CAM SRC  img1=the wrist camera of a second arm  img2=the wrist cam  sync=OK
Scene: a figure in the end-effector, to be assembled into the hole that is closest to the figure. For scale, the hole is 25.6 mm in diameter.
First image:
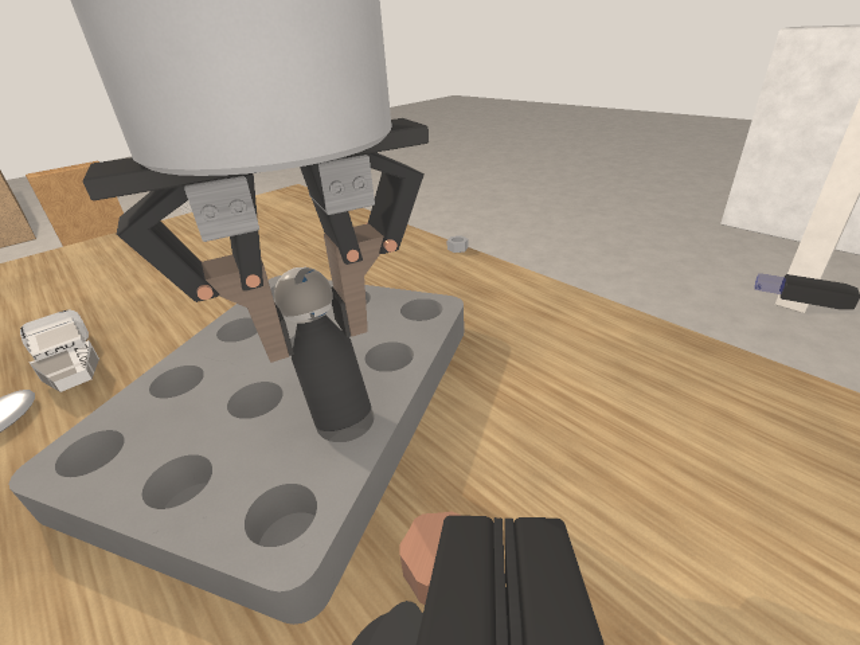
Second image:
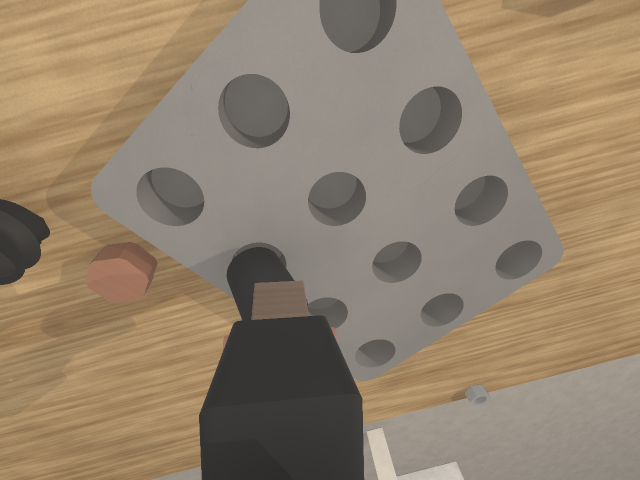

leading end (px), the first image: [343, 415]
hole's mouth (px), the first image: [345, 420]
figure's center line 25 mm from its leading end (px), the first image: [326, 363]
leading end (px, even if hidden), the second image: [254, 270]
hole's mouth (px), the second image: [259, 265]
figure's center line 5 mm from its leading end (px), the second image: [257, 276]
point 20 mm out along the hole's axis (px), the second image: [257, 293]
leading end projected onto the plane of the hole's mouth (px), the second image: [254, 264]
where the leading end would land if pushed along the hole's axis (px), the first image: [345, 423]
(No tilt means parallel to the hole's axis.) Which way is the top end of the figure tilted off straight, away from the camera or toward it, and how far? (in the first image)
Away from the camera, 18 degrees
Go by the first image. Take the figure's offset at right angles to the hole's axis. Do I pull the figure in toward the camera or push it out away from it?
Push it out away from the camera, 2.1 mm.
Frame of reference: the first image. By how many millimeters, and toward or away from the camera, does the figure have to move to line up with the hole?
2.1 mm away from the camera.
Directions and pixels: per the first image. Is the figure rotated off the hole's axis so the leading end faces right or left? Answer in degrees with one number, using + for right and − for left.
5
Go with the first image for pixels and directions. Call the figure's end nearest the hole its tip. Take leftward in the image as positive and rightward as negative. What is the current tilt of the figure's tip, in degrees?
-5°
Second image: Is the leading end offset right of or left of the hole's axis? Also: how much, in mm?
left, 2.1 mm
